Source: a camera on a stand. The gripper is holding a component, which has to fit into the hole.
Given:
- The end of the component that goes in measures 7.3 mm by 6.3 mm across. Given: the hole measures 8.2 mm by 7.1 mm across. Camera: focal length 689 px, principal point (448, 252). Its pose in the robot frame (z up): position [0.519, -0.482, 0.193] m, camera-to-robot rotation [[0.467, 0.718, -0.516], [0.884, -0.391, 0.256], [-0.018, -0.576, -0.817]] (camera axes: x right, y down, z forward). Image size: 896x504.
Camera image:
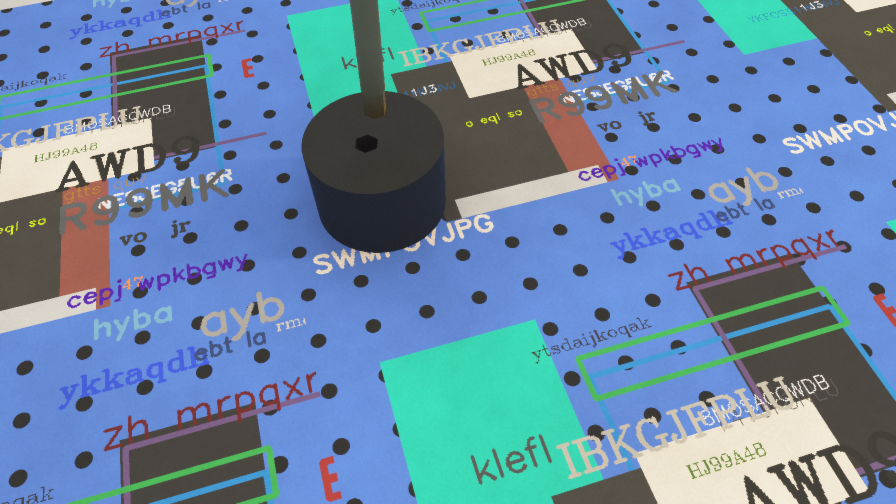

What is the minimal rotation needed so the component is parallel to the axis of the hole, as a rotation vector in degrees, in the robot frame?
[0, -4, 0]
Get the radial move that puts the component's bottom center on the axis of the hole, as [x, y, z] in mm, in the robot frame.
[0.4, -4.7, 0.0]
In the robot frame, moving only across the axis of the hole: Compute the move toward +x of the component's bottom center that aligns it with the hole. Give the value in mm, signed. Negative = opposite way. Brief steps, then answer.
Move to the right ≈ -4.3 mm, along [0.31, 0.95, 0.00]
Move further from the camera ≈ -1.9 mm, along [-0.95, 0.31, 0.00]
x: -4.3 × 0.31 + -1.9 × -0.95 = 0.5 mm
Final answer: 0.5
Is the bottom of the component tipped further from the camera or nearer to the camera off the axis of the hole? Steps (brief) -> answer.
If it were straight, the component would be seen about 47° from end-on
It's seen about 43° from end-on
Its back end leans 47 - 43 = 4° nearer to the camera, so its bottom points further from the camera
Final answer: further
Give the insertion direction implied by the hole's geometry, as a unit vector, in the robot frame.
[0.00, 0.00, -1.00]
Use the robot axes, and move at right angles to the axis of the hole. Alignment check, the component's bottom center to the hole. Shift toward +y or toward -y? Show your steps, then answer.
Move to the right ≈ -4.3 mm, along [0.31, 0.95, 0.00]
Move further from the camera ≈ -1.9 mm, along [-0.95, 0.31, 0.00]
y: -4.3 × 0.95 + -1.9 × 0.31 = -4.7 mm
Final answer: -y
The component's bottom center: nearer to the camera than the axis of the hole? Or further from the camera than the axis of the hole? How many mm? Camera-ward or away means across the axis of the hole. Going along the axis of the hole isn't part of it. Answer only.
further, 1.9 mm
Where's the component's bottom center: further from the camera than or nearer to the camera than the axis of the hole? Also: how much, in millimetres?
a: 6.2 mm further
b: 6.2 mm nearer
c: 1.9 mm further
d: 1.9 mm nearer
c
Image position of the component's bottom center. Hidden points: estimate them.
(375, 111)
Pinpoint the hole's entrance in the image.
(366, 143)
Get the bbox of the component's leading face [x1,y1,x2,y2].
[366, 104, 384, 118]
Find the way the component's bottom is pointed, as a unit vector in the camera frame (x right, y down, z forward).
[-0.02, 0.52, 0.85]
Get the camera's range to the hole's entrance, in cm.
22.7 cm
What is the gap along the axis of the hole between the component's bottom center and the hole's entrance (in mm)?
11.5 mm
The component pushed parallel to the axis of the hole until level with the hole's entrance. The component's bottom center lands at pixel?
(378, 137)
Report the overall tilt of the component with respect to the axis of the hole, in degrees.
4 degrees
